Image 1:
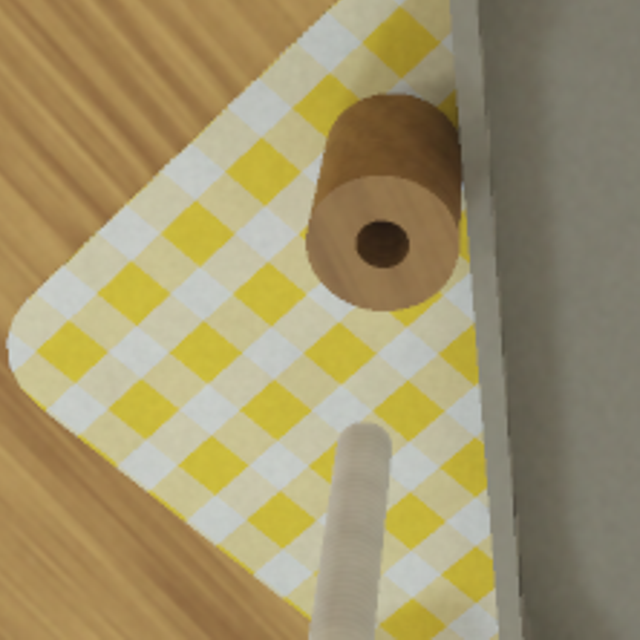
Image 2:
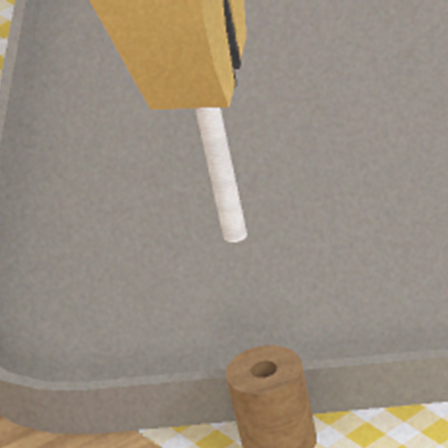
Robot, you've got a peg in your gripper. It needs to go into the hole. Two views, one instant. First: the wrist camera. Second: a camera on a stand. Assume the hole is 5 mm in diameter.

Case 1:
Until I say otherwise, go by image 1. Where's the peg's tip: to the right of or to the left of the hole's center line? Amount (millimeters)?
Right, 1 mm
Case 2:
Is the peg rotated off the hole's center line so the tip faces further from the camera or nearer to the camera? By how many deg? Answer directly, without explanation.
0°
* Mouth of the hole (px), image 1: (382, 244)
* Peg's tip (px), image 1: (364, 445)
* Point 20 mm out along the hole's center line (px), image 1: (366, 369)
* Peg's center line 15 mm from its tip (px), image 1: (347, 584)
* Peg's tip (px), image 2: (235, 235)
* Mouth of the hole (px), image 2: (263, 369)
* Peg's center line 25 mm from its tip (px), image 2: (209, 114)
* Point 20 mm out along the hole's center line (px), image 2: (245, 282)
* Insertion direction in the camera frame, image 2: [0.05, 0.69, 0.73]
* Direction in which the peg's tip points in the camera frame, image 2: [0.05, 0.69, 0.73]
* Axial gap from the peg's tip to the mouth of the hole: 30 mm
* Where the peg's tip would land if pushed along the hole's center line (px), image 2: (263, 367)
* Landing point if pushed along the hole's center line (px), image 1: (389, 243)
